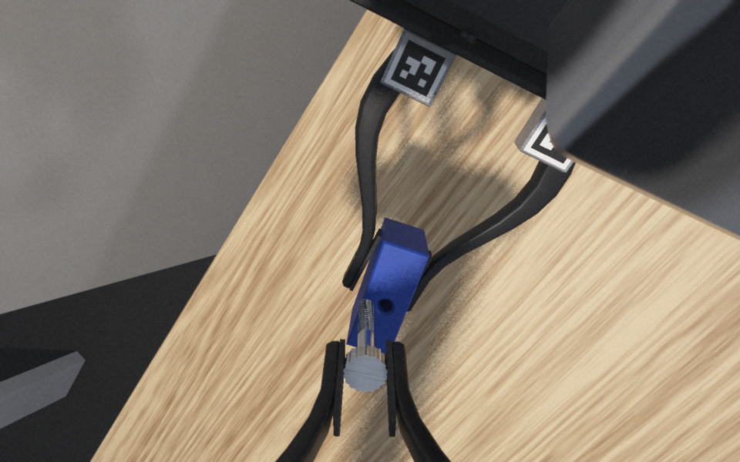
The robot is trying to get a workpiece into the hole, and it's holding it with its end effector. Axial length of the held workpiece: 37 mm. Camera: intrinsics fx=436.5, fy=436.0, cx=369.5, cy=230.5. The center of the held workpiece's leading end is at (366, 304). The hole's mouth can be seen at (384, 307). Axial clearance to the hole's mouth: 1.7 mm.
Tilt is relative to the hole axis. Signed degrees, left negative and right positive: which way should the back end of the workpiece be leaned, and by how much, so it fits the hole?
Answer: -3°
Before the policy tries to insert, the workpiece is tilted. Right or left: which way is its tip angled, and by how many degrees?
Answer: Left, 3 degrees
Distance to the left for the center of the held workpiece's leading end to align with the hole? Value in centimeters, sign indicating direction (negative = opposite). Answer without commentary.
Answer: -0.65
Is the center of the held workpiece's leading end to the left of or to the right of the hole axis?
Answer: left
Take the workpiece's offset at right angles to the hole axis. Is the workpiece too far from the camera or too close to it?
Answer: Too close to the camera, by 1.3 mm.
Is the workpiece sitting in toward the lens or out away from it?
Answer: in
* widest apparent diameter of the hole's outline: 15 px
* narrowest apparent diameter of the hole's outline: 13 px
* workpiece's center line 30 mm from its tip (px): (365, 358)
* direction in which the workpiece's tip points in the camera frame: [0.00, -0.34, 0.94]
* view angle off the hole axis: 29°
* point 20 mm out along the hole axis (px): (383, 339)
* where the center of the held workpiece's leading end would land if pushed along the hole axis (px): (366, 302)
